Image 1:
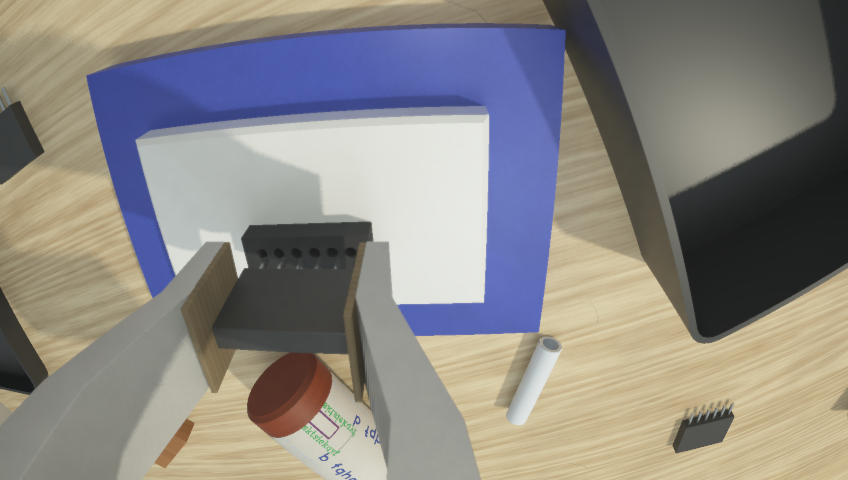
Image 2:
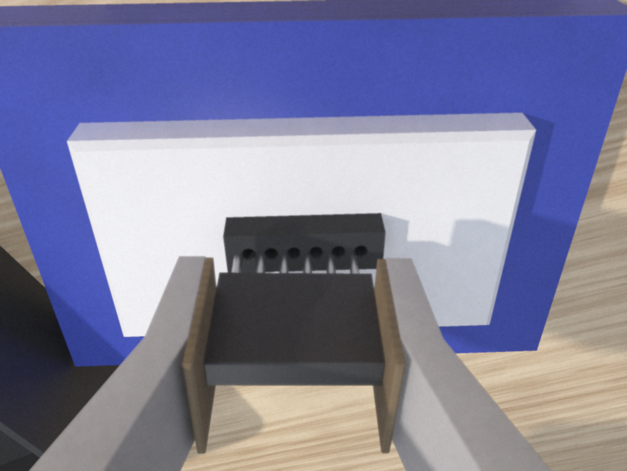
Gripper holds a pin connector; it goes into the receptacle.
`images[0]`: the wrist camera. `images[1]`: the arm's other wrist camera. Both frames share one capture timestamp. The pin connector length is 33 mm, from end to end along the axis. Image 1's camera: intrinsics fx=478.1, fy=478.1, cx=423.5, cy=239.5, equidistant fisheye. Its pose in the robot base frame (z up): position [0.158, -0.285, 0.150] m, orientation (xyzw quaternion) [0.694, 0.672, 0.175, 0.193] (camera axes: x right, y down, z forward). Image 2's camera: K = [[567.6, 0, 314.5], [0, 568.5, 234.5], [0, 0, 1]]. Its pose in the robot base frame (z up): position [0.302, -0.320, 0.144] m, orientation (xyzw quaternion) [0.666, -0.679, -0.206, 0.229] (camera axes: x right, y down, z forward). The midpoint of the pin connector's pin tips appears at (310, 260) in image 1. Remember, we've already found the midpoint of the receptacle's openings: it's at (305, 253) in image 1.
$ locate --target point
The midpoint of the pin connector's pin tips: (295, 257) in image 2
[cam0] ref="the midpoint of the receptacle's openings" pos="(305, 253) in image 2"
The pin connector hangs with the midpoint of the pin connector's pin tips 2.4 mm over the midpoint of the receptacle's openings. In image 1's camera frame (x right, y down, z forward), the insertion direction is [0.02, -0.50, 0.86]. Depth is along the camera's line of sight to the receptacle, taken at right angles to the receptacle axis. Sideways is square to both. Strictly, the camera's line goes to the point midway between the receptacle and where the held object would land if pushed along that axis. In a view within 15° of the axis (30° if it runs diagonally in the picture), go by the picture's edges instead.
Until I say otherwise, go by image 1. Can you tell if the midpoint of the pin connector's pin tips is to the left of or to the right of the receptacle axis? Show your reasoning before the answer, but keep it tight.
Leading end at (310, 260), receptacle at (305, 253)
Gap along the axis ≈ 2.4 mm
Pushed straight in, it lands at (312, 255)
Its miss has a component of 7.8 px to the right
Scale that way ≈ 3.65 px/mm
Offset = 7.8 / 3.65 = 2.1 mm
Answer: right
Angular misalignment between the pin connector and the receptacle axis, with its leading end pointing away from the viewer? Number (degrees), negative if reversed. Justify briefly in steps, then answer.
If it were straight, the pin connector would be seen about 35° from end-on
It's seen about 34° from end-on
Its back end leans 35 - 34 = 1° toward the viewer, so its leading end points away from the viewer
Answer: 1
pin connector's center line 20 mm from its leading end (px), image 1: (294, 305)
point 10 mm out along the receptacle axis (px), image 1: (296, 274)
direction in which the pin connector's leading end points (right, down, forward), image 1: [0.00, -0.49, 0.87]
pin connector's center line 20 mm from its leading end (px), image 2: (295, 322)
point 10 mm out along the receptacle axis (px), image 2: (306, 282)
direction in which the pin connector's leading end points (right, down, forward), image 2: [-0.02, -0.59, 0.80]
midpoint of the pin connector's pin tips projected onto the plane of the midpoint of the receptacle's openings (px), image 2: (295, 250)
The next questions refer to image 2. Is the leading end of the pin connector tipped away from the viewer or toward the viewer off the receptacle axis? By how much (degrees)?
toward, 1°
